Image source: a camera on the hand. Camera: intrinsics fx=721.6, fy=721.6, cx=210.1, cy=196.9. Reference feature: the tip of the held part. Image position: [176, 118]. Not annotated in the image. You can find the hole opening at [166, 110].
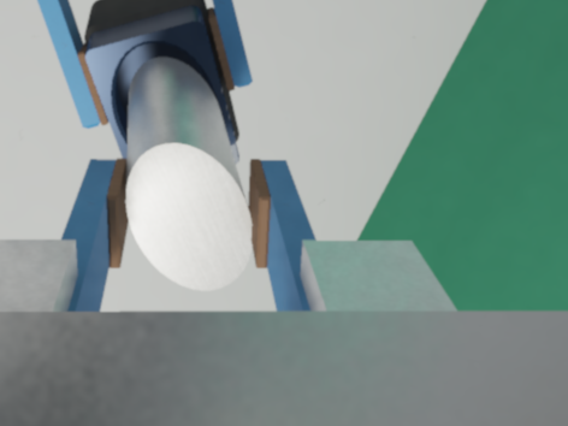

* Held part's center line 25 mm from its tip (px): [182, 158]
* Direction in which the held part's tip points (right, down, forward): [-0.09, -0.46, 0.88]
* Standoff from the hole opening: 6 mm
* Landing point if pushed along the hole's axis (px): [176, 109]

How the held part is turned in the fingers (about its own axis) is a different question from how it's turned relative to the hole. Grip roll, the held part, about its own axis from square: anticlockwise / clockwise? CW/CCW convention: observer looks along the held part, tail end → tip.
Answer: Anticlockwise

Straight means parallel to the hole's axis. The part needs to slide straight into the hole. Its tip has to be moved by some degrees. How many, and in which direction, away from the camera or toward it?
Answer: 3 degrees, toward the camera.

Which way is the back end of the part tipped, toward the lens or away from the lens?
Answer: Toward the lens

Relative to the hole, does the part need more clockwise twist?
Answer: Yes.

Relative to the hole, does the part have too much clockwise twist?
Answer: No.

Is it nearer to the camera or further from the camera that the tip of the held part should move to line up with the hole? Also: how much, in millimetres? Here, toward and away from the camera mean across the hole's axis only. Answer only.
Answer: 0 mm
